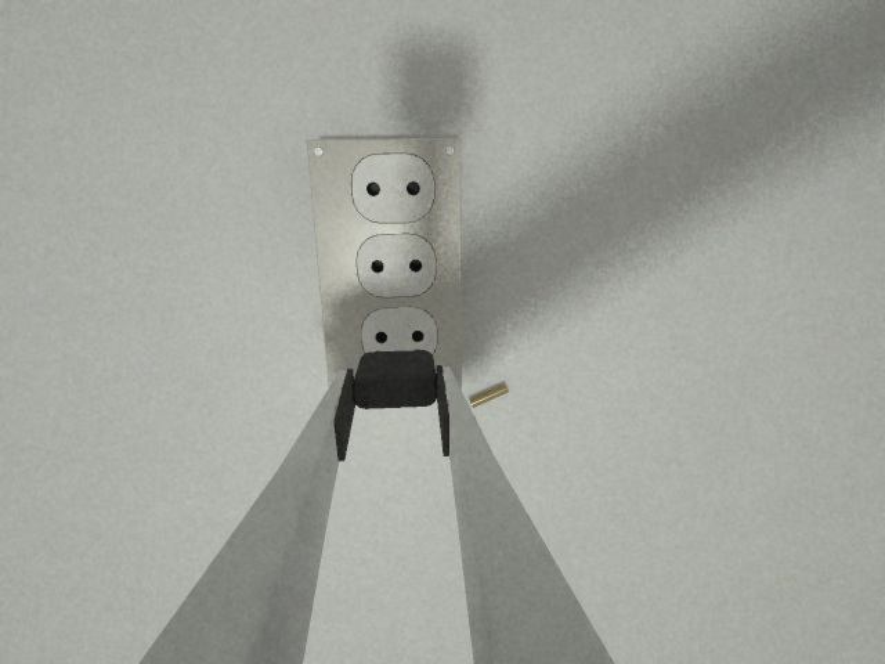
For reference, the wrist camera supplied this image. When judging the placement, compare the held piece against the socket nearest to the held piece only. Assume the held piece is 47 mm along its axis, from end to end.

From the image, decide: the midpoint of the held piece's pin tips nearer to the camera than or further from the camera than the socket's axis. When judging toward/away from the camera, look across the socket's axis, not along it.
further
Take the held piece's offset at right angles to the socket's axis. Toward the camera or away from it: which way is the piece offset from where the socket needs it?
Away
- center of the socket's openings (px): [399, 337]
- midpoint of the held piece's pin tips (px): [398, 353]
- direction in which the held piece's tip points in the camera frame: [-0.07, -0.28, 0.96]
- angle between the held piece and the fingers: 7°
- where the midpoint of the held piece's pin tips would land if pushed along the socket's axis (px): [399, 341]
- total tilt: 0°
